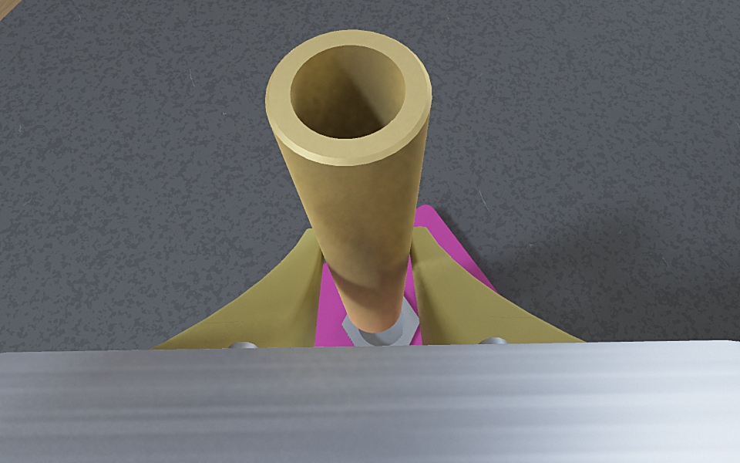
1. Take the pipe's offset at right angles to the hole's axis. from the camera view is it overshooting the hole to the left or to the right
to the left

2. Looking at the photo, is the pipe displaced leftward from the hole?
Yes

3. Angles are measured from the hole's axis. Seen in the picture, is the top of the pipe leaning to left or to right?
left

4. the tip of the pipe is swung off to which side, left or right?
right

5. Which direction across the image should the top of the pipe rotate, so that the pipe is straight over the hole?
Right
